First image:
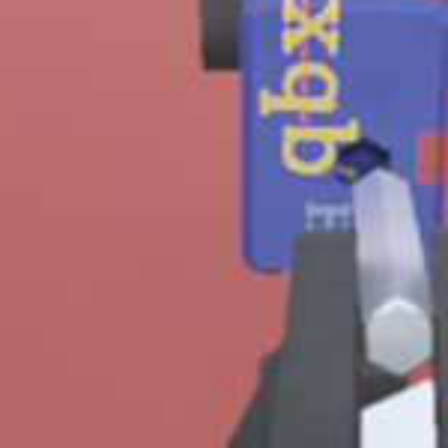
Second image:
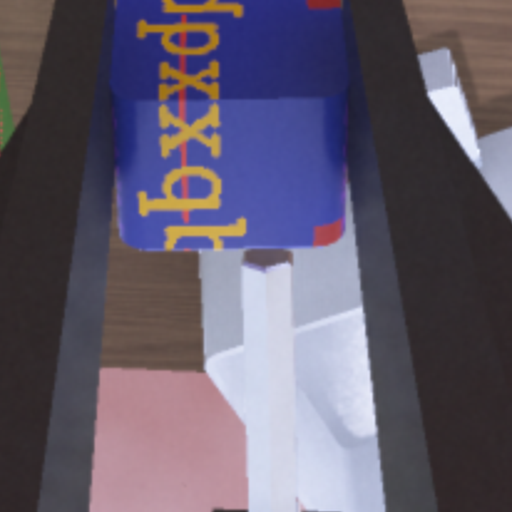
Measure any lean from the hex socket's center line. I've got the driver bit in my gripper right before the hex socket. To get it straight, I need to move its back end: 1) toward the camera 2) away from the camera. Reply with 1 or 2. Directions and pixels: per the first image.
2

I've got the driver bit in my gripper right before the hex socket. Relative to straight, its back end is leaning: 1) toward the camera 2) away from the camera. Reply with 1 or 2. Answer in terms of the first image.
1

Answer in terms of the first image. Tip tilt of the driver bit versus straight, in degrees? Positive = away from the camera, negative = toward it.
+14°

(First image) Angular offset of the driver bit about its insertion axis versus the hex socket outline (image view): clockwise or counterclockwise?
counterclockwise

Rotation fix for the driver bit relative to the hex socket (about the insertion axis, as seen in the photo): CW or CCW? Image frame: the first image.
CW

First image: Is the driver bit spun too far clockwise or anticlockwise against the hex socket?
anticlockwise

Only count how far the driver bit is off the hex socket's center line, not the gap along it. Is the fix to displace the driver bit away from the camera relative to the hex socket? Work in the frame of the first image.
Yes

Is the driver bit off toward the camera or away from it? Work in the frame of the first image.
toward

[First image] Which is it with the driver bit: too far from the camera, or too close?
Too close to the camera, 2.2 mm.

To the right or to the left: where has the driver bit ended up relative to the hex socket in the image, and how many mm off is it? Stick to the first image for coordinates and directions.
To the right, 1.5 mm
